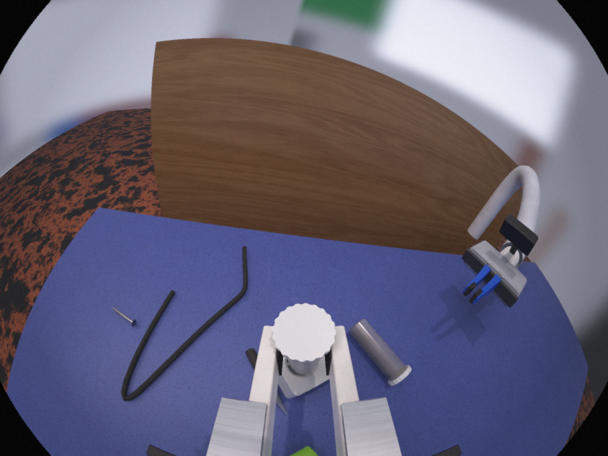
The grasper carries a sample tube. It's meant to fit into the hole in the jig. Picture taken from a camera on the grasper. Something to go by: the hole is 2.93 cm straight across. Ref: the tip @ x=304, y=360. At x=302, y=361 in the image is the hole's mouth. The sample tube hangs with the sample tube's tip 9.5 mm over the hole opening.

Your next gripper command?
Swing the sample tube's tail end 14° right and 5° up in the image, pivoting on its tip. Move the sample tube 1.1 mm up in the image. Then guide it straight in.
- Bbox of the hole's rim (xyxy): [287, 348, 316, 375]
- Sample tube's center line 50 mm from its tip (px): x=304, y=349
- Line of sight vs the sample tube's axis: 10°
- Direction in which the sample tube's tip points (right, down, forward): [0.00, 0.71, 0.70]
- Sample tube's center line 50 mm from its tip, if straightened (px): x=320, y=344
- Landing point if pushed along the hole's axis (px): x=301, y=362
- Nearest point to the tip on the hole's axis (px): x=304, y=359
